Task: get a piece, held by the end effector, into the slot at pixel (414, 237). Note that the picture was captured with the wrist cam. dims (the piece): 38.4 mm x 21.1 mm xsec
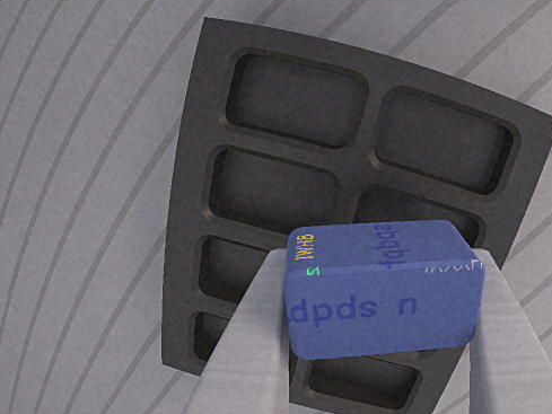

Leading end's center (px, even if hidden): (373, 262)
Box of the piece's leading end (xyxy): [291, 221, 451, 302]
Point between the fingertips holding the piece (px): (379, 252)
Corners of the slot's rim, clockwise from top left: (363, 186), (484, 223), (459, 285), (343, 253)
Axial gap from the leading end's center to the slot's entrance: 34.7 mm
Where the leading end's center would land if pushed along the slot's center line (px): (375, 219)
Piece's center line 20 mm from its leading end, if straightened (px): (371, 304)
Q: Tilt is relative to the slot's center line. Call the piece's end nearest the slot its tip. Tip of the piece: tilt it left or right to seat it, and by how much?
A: Right by 8°
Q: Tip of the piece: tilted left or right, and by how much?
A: Left by 8°
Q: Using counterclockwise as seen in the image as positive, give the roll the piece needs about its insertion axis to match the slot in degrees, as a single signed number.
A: -17
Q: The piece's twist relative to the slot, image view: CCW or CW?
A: CCW
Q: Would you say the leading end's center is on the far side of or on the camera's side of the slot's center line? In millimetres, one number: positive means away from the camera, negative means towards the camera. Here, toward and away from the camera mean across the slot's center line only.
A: -7.5
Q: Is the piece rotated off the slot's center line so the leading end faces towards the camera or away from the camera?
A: Towards
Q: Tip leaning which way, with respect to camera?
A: Toward the camera.
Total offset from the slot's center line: 13.9 mm
